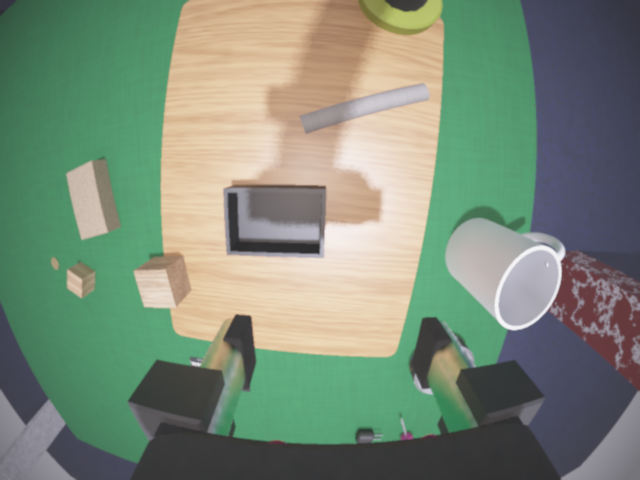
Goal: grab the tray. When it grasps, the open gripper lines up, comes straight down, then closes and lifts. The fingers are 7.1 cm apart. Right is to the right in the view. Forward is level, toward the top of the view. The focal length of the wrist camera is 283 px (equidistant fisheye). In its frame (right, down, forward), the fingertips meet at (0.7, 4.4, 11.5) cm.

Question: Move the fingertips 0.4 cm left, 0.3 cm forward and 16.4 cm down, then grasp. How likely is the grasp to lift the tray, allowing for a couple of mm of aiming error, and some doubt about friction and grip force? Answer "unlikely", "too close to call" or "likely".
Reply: too close to call
